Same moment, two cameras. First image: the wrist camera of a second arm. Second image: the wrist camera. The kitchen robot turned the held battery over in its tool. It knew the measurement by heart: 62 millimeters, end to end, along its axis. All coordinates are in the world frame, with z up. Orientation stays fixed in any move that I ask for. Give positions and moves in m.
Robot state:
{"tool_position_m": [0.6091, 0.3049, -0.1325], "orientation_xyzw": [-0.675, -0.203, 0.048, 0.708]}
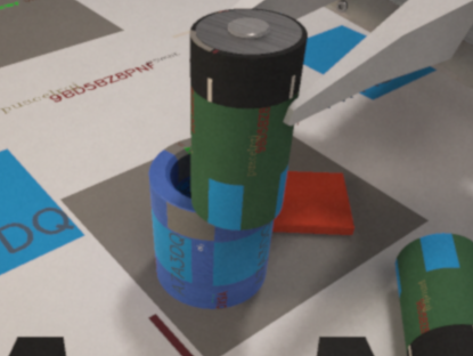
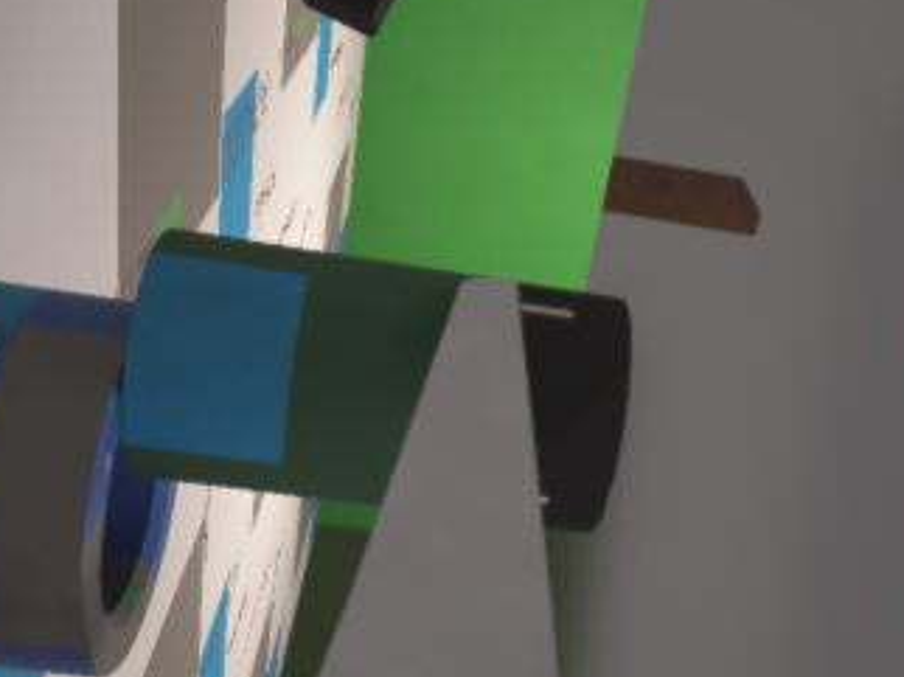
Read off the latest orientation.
[-0.675, -0.203, 0.048, 0.708]
